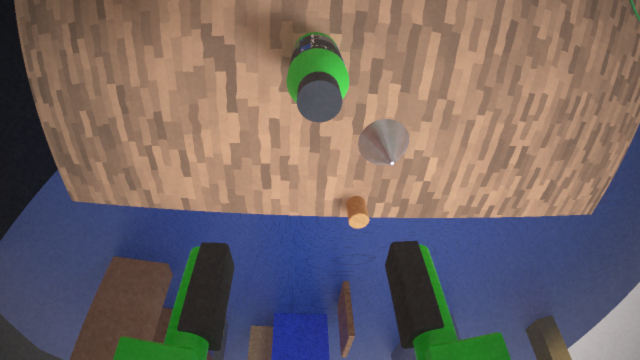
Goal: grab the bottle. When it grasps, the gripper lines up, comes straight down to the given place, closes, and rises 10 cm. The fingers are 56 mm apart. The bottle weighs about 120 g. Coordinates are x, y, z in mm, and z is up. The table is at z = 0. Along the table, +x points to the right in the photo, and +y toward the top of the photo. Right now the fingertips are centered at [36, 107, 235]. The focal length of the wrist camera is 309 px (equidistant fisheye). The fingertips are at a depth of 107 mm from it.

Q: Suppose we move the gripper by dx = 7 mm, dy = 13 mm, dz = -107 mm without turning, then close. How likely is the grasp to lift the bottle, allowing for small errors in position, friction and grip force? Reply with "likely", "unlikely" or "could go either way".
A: could go either way

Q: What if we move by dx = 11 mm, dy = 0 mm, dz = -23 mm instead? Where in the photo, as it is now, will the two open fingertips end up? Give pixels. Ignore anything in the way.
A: [267, 212] and [401, 210]

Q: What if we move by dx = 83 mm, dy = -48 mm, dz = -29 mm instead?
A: [411, 266] and [495, 257]

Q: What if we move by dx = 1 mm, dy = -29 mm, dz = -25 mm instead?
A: [254, 255] and [370, 254]

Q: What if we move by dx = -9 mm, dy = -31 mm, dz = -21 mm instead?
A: [233, 261] and [350, 262]
